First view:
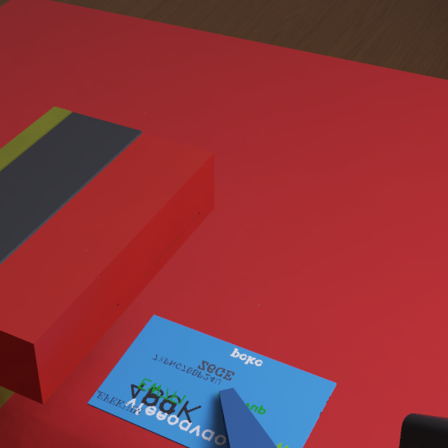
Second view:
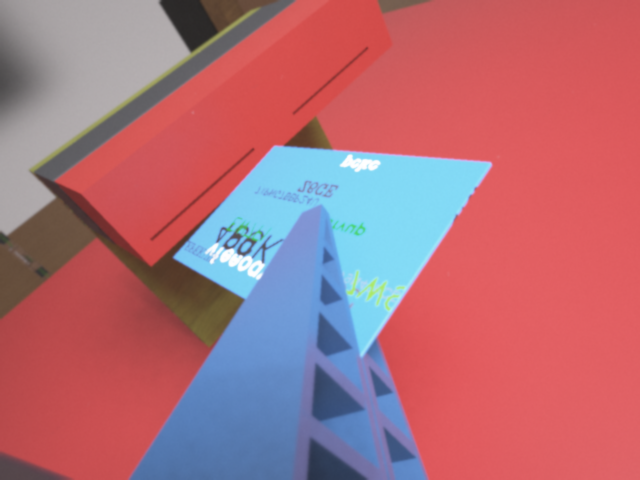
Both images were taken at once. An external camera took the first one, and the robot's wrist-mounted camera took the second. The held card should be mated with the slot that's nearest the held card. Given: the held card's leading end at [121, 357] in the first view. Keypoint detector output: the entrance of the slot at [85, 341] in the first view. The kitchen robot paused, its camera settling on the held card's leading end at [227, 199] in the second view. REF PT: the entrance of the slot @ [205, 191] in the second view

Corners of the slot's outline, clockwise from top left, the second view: [152, 236], [251, 149], [253, 151], [154, 239]
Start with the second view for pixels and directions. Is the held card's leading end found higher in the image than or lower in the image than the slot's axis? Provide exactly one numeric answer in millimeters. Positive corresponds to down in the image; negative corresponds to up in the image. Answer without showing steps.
0.9
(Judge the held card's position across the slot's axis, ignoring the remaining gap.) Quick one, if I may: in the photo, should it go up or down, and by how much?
Up, 0.9 mm
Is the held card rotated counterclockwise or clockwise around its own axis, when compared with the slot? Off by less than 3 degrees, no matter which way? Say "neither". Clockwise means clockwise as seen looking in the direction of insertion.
Counterclockwise
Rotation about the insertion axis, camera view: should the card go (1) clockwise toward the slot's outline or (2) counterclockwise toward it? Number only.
1
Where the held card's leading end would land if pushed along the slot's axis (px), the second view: [202, 193]
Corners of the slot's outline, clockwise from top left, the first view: [117, 304], [117, 306], [51, 381], [51, 379]
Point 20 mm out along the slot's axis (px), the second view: [231, 198]
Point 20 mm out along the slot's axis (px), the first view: [125, 356]
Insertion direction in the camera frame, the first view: [-0.87, -0.28, 0.41]
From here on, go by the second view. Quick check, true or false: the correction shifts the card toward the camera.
False
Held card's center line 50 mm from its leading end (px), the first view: [227, 400]
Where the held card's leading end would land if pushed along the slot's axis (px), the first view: [84, 342]
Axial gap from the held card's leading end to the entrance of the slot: 19.2 mm
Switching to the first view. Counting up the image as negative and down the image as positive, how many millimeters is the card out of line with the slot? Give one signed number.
+0.8 mm
